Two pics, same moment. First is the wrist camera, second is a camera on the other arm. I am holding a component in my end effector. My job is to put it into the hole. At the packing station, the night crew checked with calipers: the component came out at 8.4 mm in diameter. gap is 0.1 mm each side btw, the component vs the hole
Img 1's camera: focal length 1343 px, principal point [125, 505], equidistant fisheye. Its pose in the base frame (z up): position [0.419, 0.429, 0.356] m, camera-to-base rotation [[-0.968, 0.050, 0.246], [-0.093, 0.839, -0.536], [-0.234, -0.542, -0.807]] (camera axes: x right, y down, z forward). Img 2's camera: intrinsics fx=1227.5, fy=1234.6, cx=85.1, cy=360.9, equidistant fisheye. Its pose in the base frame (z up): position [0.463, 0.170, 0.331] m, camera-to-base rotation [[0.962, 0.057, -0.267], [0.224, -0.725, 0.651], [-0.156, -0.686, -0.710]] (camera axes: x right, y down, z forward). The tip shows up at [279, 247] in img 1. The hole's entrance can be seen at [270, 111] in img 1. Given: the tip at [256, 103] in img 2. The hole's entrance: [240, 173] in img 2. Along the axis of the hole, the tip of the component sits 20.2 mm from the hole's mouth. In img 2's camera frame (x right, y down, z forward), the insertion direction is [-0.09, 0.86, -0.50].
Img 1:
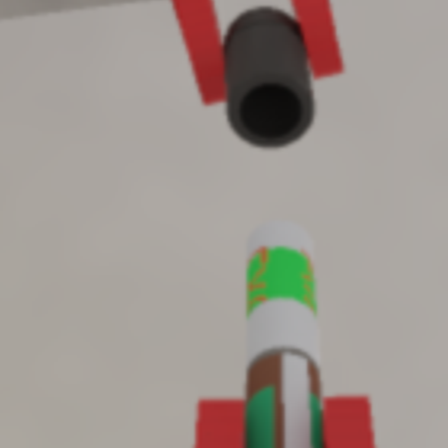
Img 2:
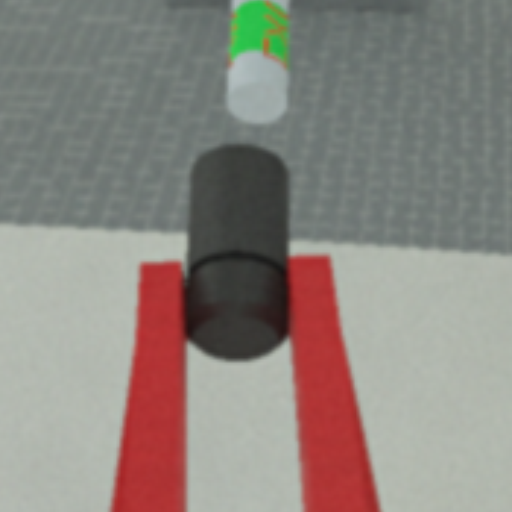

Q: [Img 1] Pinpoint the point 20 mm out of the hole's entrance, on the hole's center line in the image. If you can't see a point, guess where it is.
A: [277, 184]
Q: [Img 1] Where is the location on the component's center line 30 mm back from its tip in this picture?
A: [283, 398]
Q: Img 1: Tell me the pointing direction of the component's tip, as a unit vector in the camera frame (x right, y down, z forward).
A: [0.07, -0.70, 0.71]
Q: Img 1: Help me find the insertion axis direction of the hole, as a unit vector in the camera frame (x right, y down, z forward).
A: [0.05, -0.69, 0.72]
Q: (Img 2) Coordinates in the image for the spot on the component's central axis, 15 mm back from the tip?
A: [259, 28]
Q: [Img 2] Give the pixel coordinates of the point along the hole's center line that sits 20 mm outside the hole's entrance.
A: [242, 58]
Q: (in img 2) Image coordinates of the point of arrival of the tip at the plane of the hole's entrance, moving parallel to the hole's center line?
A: [255, 218]
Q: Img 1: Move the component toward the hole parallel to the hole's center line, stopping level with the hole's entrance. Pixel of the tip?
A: [272, 169]
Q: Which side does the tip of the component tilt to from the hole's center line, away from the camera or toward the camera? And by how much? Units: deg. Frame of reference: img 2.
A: 0°
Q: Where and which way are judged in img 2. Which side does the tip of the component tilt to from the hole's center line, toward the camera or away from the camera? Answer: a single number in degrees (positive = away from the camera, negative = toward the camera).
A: 0
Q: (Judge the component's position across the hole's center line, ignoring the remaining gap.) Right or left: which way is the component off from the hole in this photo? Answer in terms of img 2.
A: It's off to the right.
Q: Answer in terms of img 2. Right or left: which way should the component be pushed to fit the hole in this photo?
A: It should be pushed to the left.
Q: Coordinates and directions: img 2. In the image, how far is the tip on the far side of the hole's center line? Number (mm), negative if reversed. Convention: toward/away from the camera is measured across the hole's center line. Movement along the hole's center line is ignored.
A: 9
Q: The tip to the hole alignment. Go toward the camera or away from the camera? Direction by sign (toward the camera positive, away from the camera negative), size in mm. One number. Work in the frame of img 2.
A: 9
